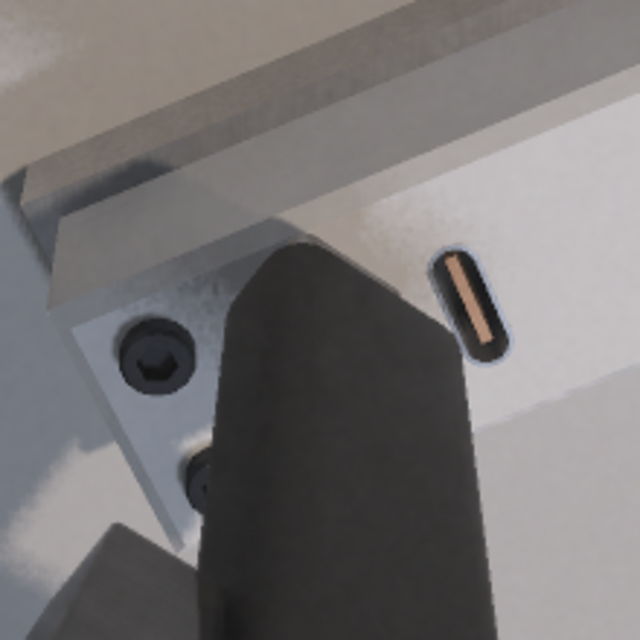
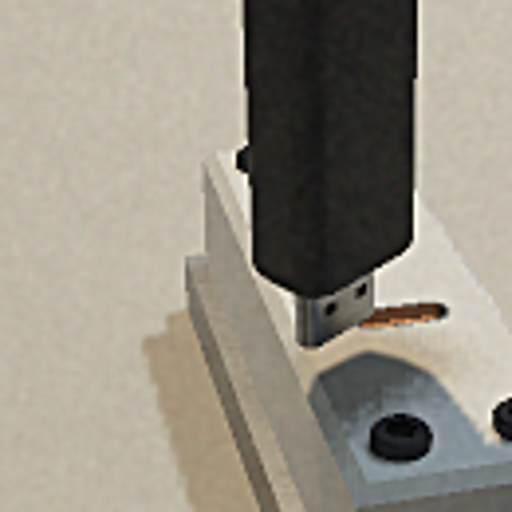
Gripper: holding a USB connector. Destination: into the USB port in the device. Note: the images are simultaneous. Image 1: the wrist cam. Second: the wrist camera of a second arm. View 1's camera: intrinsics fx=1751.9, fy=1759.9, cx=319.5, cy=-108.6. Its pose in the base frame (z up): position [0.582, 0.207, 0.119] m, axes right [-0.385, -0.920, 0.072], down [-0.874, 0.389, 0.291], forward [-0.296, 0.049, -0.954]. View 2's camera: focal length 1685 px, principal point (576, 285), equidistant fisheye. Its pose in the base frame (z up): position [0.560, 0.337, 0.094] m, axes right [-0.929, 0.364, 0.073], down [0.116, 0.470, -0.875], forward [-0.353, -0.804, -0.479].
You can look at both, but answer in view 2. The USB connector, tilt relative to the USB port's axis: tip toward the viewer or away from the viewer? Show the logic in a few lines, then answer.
If it were straight, the USB connector would be seen about 60° from end-on
It's seen about 55° from end-on
Its back end leans 60 - 55 = 5° toward the viewer, so its tip points away from the viewer
So: away
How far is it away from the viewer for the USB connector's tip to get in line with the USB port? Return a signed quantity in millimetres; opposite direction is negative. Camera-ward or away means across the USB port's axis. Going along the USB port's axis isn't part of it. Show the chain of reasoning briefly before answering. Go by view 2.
View 2: tip at (335, 327), USB port at (399, 315)
View 1: tip at (343, 275), USB port at (470, 306)
Let g be the gap along the axis, d the offset away from view 2's camera, and s the offset to the right in view 2
s ≈ -5.4 mm
In view 2 it looks -1.1 mm out along the axis: 0.87 g + 0.5 d + 0.01 s = -1.1
In view 1 it looks -6.9 mm across the axis (right is positive): 0.99 d - 0.16 s = -6.9
Solving: g = 3.3 mm, d = -7.8 mm
So: 7.8
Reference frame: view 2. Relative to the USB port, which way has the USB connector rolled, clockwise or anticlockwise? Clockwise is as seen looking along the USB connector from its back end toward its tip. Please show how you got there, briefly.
Across its tip, its midline runs from (324, 321) to (346, 333)
Matched to the USB port, that would run from (331, 319) to (339, 335)
So it's rolled about 32° anticlockwise
So: anticlockwise
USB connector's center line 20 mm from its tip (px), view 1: (345, 472)
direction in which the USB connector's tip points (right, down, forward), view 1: [0.01, -0.28, 0.96]
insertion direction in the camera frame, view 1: [-0.07, -0.29, 0.95]
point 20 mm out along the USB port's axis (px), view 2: (405, 105)
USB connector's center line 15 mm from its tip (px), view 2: (332, 169)
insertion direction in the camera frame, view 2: [-0.07, 0.87, 0.48]
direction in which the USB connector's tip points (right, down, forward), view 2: [-0.06, 0.83, 0.55]
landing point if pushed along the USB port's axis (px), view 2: (335, 361)
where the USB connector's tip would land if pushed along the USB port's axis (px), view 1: (339, 249)
